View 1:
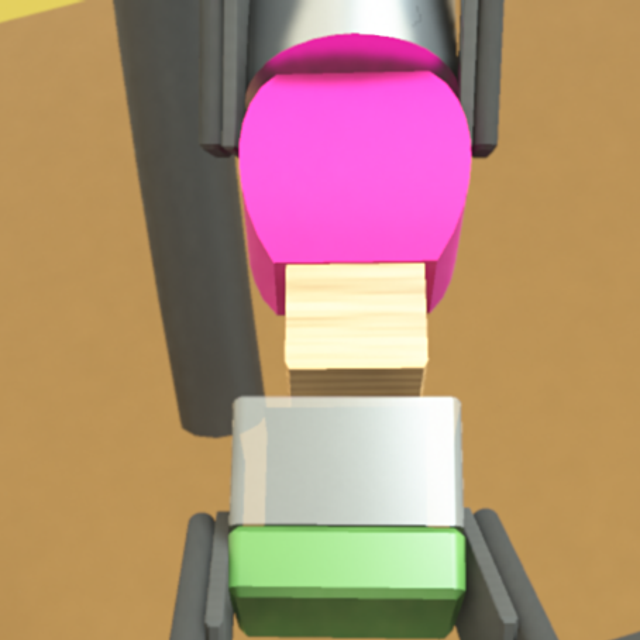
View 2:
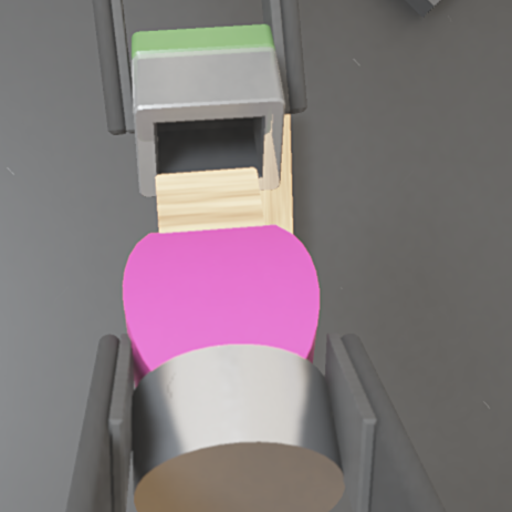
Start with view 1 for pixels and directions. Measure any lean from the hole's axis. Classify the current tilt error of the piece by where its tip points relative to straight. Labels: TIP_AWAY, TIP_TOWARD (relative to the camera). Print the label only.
TIP_TOWARD
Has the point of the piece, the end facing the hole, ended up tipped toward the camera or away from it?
Toward the camera
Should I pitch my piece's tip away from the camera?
Yes.
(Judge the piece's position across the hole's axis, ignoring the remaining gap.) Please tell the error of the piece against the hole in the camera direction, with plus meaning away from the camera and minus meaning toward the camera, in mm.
+4.1 mm
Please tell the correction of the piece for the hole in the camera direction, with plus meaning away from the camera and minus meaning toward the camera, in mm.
-4.1 mm
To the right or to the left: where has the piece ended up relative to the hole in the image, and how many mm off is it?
To the right, 1.2 mm
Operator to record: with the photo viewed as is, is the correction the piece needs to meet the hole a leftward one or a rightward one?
Leftward
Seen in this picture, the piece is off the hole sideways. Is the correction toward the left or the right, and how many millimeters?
Toward the left, 1.2 mm
